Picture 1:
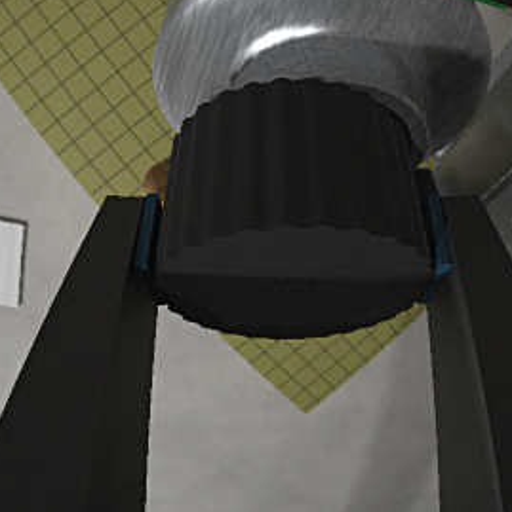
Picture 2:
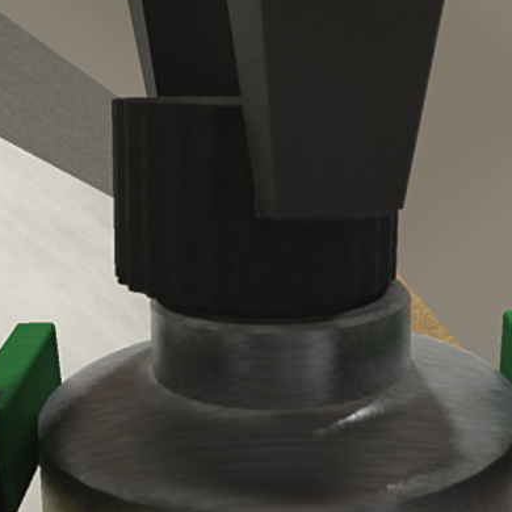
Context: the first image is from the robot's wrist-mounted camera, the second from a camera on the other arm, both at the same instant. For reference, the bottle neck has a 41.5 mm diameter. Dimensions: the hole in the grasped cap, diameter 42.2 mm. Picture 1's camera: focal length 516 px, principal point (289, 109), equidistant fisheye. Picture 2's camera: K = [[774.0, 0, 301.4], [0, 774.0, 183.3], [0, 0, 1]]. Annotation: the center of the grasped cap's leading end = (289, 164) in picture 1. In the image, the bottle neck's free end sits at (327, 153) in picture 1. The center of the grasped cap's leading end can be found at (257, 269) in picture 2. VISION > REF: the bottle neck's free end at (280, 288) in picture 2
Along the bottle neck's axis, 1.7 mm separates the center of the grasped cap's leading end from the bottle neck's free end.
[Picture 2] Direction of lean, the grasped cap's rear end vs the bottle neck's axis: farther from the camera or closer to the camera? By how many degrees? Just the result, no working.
closer, 1°
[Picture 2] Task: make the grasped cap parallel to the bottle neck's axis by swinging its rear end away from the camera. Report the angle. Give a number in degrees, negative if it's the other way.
1
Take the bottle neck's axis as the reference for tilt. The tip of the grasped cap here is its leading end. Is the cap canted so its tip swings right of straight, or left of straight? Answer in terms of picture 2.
Left
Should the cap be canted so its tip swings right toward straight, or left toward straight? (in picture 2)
Right
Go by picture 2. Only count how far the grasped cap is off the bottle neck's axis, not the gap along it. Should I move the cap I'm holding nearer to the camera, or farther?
I should move it nearer.
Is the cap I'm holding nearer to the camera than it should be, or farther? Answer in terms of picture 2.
It's farther than it should be.
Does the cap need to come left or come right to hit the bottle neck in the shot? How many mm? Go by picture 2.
Right, 4 mm
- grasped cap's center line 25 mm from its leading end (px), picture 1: (293, 278)
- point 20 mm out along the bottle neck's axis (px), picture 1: (332, 242)
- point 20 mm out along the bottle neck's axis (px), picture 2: (278, 164)
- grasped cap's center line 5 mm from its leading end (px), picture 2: (257, 240)
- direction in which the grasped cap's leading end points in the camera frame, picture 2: [-0.01, 0.99, 0.14]
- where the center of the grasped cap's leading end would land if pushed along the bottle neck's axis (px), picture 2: (257, 279)
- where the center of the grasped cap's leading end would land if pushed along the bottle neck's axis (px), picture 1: (289, 157)
